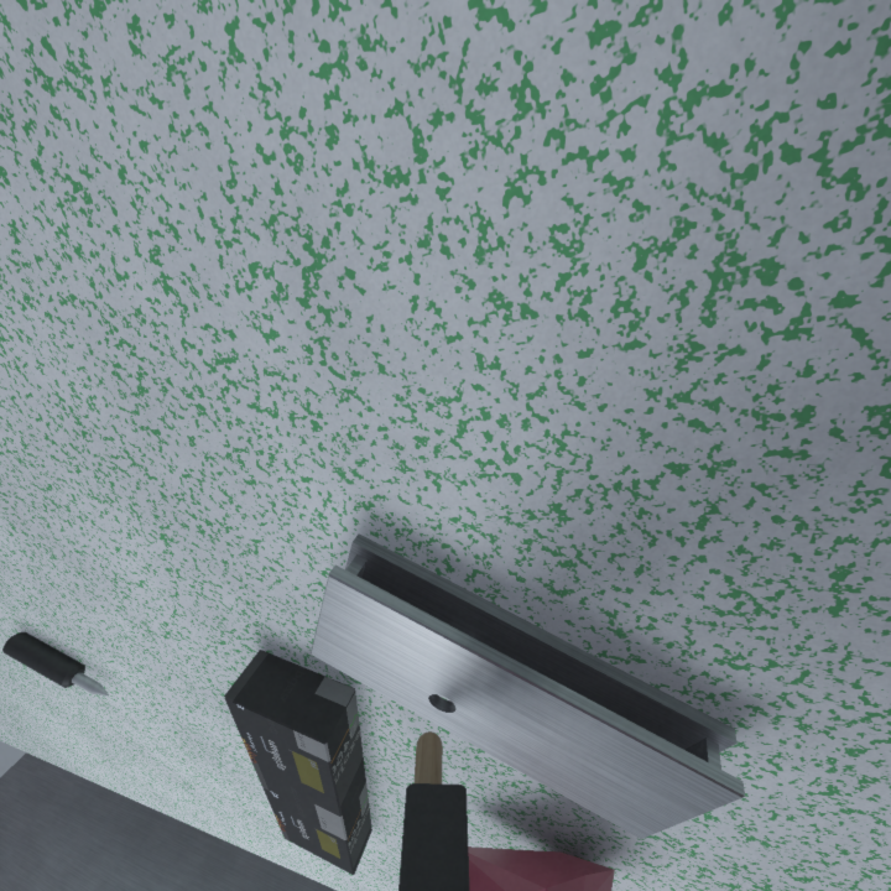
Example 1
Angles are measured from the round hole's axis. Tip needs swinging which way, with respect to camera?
Toward the camera.
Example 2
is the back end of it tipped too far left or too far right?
right
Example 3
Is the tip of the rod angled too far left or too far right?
Too far left
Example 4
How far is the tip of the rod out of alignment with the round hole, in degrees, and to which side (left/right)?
18 degrees, left
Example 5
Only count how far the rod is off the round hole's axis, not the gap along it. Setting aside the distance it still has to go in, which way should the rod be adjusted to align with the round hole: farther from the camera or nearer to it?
Nearer
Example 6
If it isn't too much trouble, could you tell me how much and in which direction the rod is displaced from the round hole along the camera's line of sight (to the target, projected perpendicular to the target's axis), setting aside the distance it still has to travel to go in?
2 mm away from the camera
